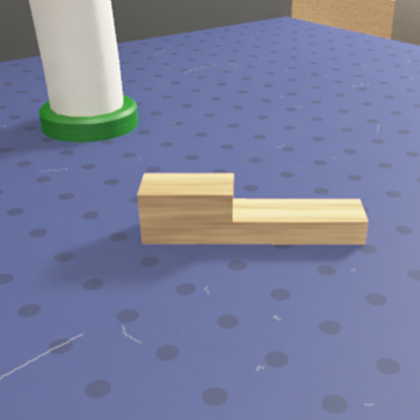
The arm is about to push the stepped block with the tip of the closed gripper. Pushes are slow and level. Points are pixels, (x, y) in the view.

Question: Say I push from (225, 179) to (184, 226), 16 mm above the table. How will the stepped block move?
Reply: It slides, and turns counterclockwise by about 30° (seen from above).
